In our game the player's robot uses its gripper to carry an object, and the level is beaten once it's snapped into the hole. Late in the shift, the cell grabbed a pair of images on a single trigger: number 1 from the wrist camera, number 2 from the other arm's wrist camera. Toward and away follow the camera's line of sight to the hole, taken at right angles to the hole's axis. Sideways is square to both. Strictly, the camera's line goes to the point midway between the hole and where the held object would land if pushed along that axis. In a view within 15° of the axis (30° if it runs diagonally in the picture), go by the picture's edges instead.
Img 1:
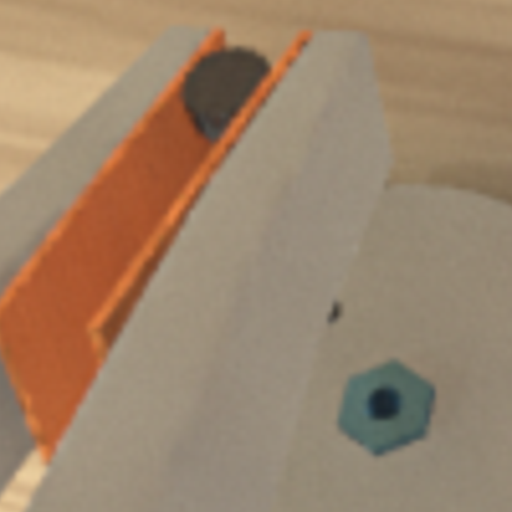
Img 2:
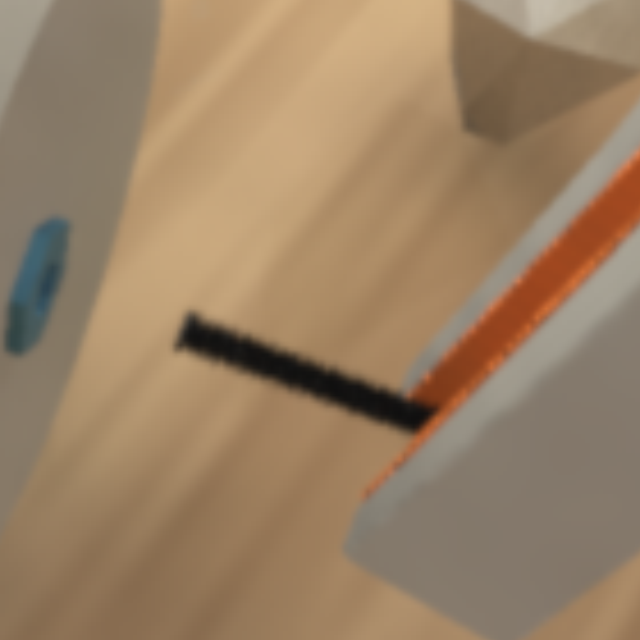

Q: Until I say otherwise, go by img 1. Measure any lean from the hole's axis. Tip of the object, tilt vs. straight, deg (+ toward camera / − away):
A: 2°
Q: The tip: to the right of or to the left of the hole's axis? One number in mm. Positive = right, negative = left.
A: -0.4
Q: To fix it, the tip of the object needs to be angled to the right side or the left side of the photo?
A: It needs to be angled to the right side.
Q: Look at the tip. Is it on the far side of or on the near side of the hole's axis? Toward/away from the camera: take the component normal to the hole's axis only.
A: far side
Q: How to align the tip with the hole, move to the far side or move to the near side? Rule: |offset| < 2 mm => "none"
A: near side
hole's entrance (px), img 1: (384, 403)
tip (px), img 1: (325, 312)
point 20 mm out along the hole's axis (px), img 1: (307, 270)
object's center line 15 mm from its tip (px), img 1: (273, 195)
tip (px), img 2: (181, 329)
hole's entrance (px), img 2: (46, 288)
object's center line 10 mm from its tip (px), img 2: (331, 386)
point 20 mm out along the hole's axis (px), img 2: (360, 384)
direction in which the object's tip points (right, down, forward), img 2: [-0.91, -0.36, 0.21]
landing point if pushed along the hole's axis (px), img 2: (61, 293)
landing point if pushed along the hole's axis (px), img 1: (355, 363)
